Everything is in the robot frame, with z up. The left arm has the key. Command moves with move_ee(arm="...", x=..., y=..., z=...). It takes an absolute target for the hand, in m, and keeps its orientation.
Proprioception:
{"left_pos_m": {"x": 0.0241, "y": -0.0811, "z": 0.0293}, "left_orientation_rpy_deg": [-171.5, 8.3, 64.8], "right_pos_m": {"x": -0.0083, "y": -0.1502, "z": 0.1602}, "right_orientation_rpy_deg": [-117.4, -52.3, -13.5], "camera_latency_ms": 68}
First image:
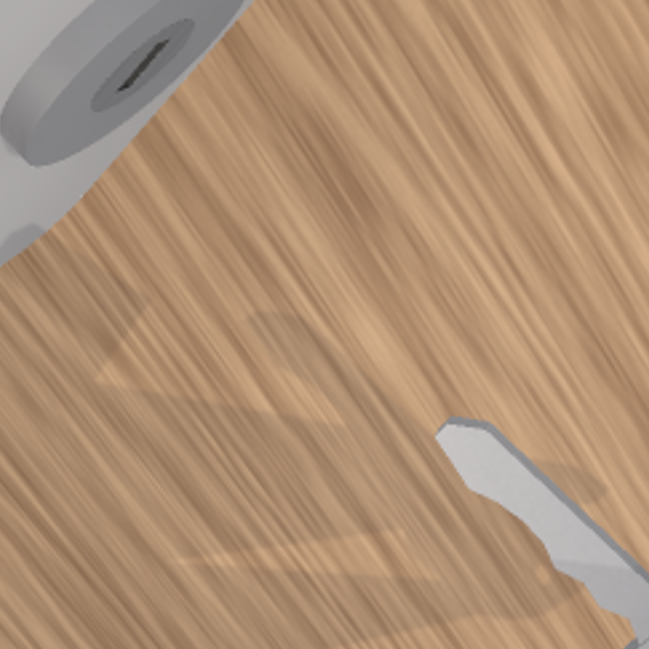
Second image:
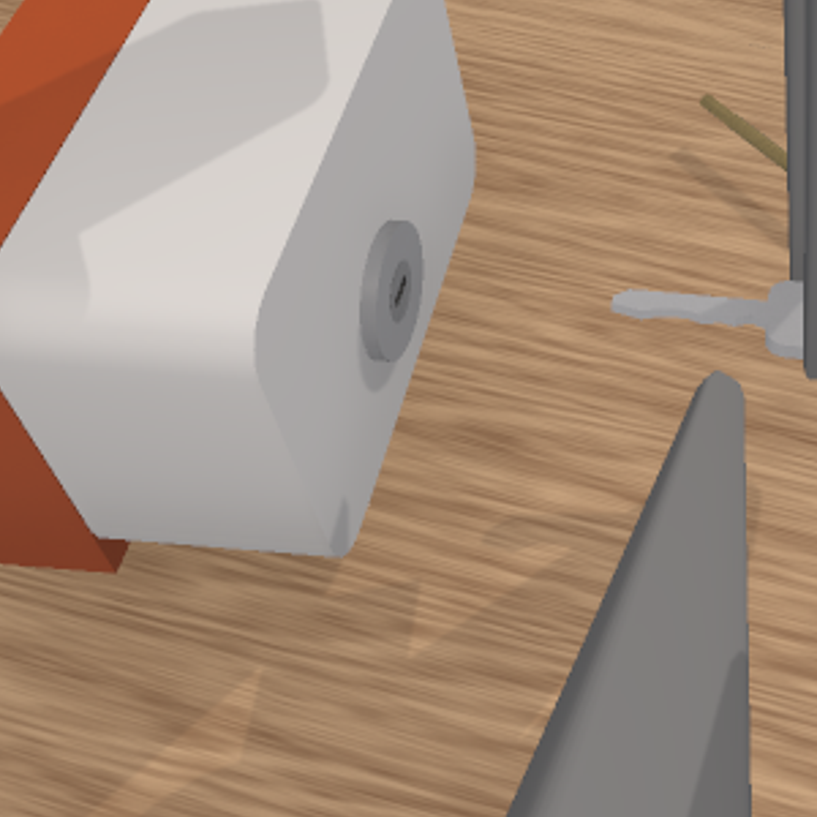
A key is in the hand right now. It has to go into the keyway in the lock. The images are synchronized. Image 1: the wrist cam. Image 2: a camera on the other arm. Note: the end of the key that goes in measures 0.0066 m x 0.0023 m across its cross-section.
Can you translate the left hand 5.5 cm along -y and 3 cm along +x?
move_ee(arm="left", x=0.0541, y=-0.1361, z=0.0293)
